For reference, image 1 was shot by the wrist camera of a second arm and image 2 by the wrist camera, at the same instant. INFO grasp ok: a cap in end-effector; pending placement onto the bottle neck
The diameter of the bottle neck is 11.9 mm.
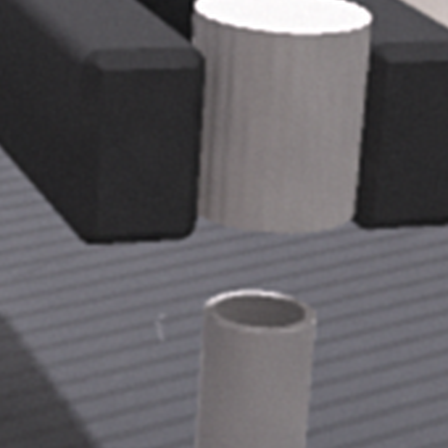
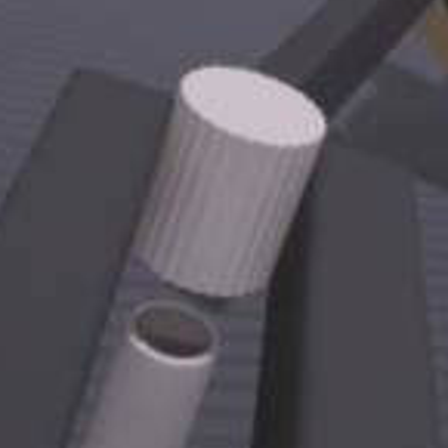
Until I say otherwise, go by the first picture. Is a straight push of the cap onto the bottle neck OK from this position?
Yes. It's lined up and straight, so guide it straight on.
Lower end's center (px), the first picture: (269, 205)
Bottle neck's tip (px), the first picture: (260, 310)
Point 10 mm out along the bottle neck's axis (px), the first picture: (266, 219)
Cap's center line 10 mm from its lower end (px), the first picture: (276, 109)
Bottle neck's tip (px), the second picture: (174, 331)
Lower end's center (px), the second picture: (203, 249)
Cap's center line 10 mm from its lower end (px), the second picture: (228, 178)
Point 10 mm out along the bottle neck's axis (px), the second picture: (198, 262)
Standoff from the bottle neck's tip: 11.6 mm
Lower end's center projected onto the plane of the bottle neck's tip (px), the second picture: (174, 329)
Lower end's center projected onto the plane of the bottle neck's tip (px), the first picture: (261, 311)
